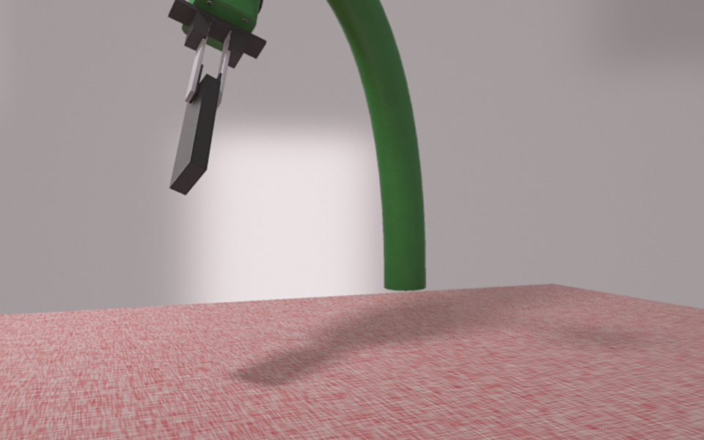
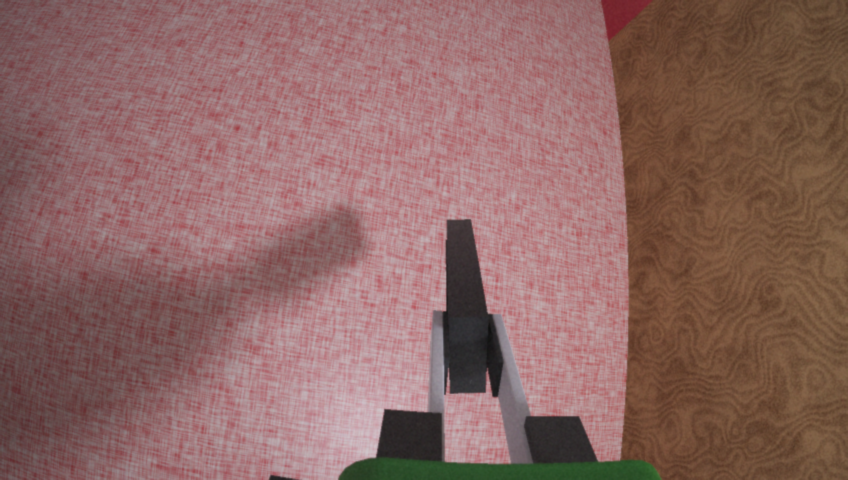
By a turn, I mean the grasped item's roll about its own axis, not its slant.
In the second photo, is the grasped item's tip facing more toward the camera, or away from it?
Away
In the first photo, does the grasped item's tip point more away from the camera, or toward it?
Toward
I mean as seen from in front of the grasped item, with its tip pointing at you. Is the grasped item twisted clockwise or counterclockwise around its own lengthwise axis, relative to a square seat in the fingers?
Clockwise
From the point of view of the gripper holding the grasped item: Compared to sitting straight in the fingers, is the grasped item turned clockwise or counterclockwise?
Counterclockwise
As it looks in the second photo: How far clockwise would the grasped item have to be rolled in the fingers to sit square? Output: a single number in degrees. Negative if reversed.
6
